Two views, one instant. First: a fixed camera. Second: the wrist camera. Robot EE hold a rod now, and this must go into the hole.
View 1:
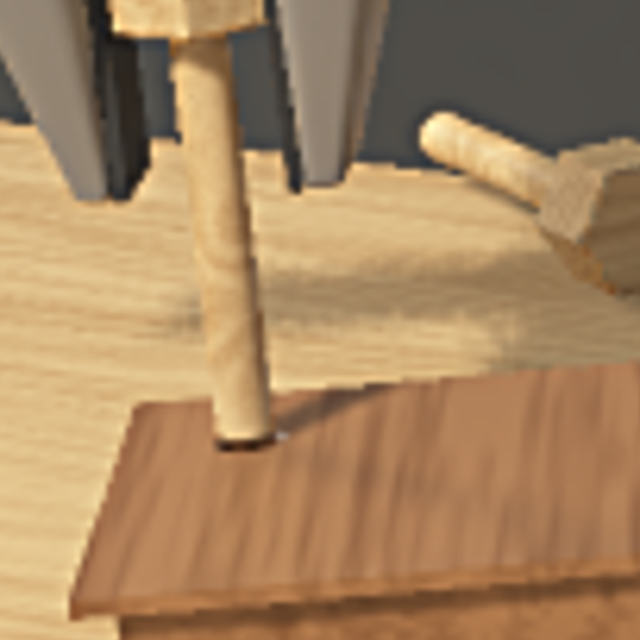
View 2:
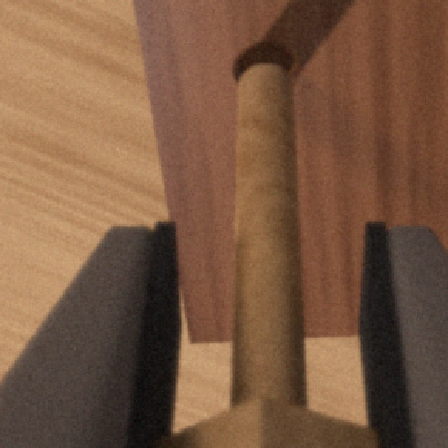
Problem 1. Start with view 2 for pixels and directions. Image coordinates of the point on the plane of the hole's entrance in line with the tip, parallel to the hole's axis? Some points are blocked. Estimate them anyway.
(266, 76)

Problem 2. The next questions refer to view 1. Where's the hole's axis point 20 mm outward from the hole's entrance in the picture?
(223, 228)

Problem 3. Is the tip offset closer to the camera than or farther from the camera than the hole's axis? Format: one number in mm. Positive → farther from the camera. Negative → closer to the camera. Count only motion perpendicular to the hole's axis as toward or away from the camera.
-0.9

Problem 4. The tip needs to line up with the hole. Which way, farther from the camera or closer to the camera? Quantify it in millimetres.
Farther, 0.9 mm

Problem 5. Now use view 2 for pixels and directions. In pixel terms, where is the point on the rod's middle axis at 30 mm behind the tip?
(268, 355)

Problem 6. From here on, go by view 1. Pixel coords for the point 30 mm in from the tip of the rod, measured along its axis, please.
(207, 109)

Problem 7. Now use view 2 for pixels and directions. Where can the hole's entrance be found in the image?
(266, 69)

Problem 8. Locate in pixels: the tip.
(266, 85)

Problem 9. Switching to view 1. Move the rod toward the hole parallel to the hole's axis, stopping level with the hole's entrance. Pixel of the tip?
(248, 443)

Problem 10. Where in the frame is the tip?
(246, 429)

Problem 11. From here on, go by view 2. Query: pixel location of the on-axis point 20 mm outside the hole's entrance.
(266, 224)

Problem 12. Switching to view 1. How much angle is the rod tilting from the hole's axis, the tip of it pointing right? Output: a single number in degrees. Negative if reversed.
0

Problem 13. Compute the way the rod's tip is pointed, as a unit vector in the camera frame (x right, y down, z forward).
[0.06, 0.94, 0.34]

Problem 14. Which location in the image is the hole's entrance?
(250, 440)

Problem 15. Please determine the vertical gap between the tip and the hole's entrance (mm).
1.3 mm
